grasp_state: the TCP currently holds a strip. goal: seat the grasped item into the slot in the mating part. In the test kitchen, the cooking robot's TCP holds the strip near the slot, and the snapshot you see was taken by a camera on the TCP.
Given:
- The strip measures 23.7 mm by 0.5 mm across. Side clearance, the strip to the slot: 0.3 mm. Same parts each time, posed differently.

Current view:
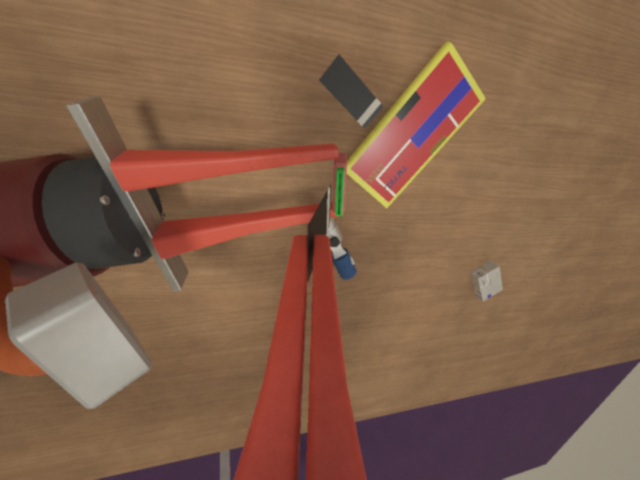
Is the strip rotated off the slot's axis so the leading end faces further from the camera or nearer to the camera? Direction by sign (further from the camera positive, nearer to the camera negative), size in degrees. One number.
10.7

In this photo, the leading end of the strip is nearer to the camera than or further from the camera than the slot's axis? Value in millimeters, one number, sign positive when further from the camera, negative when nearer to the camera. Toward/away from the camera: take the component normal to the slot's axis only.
4.4

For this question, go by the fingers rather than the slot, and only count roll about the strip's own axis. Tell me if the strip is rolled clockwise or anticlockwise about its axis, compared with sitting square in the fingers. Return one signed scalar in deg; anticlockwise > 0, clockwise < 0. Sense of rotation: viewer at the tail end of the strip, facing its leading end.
-1.3

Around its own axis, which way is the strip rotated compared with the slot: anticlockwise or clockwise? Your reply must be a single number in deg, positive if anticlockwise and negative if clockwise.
0.0

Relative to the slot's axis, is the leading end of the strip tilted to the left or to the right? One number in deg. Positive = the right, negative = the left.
6.8

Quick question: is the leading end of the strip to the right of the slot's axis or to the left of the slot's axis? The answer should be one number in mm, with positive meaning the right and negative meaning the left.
-4.9
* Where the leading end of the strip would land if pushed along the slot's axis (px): [330, 201]
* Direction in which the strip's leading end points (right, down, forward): [0.17, -0.41, 0.89]

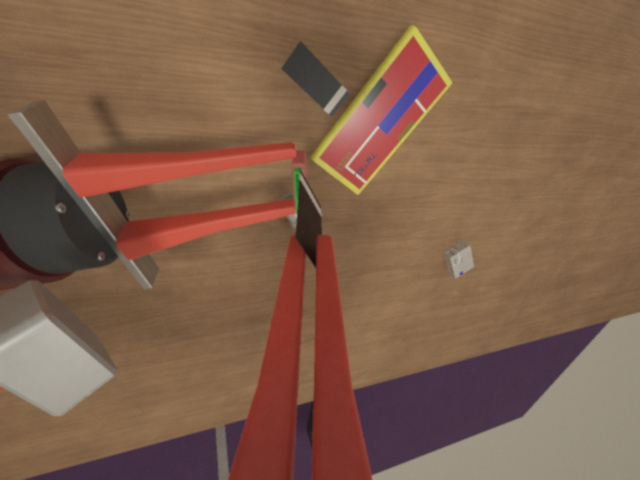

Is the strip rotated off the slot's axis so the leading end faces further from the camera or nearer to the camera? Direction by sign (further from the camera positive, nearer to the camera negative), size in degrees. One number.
3.2

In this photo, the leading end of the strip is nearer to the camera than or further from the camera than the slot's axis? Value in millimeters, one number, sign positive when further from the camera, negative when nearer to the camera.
-7.7

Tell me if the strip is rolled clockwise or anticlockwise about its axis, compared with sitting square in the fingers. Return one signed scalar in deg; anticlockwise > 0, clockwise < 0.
25.1

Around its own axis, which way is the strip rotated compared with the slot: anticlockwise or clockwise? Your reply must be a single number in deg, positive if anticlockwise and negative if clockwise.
25.0

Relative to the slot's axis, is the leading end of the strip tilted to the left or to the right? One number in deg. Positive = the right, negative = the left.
-1.3

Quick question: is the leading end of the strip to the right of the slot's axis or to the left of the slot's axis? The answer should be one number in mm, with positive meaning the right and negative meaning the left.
6.3
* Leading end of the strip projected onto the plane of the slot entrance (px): [311, 183]
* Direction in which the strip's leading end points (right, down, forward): [-0.02, -0.61, 0.80]

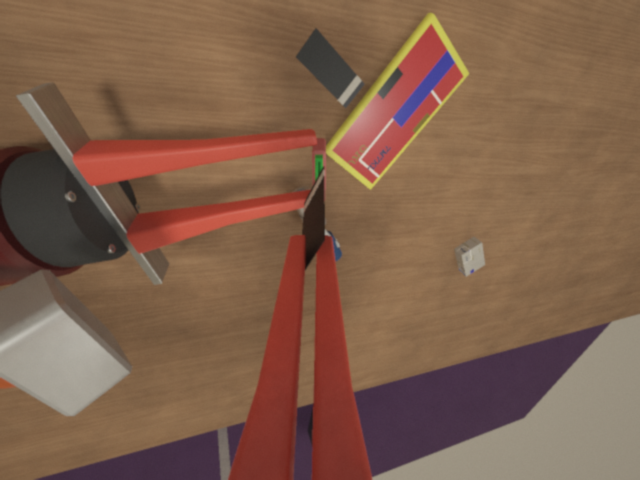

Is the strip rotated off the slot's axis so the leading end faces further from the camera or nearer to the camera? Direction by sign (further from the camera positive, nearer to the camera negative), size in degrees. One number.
0.0

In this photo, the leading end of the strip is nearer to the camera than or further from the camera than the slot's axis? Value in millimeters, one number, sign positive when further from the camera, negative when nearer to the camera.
-0.7

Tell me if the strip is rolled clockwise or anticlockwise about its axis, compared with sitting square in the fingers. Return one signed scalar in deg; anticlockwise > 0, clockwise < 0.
-25.8

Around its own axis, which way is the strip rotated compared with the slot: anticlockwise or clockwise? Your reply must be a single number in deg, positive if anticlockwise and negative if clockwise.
-25.8

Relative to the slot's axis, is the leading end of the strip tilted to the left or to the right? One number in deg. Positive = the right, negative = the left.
0.0

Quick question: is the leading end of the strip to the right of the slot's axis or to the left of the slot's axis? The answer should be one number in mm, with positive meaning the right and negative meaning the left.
-2.7
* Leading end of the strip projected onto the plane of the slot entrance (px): [314, 182]
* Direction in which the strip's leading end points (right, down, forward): [0.00, -0.65, 0.76]
